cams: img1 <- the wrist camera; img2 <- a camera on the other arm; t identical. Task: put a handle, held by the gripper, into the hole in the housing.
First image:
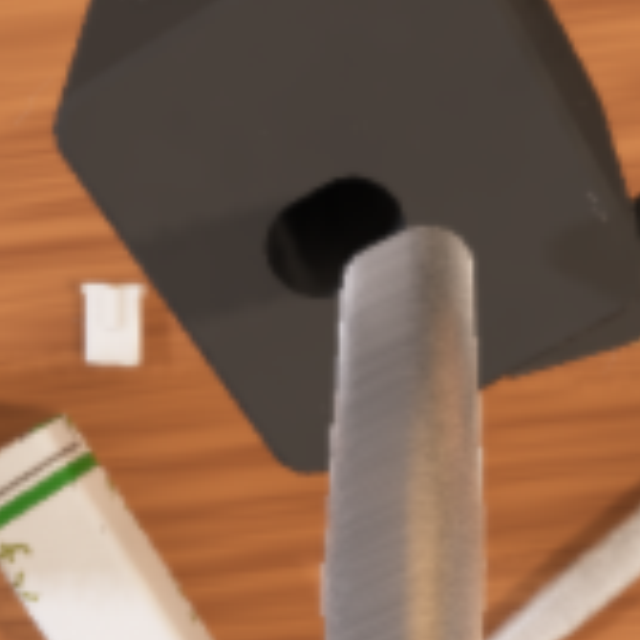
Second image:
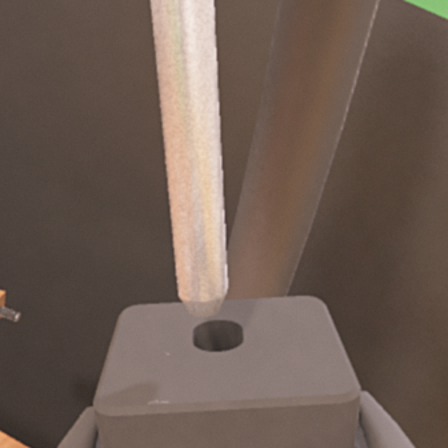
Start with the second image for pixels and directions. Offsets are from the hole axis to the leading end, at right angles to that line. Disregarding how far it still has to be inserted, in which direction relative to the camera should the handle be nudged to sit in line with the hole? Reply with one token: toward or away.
away

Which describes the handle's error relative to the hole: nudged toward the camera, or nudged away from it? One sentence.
It's nudged toward the camera.

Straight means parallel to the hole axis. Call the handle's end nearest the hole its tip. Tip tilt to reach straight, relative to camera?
2° away from the camera.

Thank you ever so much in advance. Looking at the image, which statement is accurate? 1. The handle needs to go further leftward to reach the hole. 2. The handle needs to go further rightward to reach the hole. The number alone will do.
2
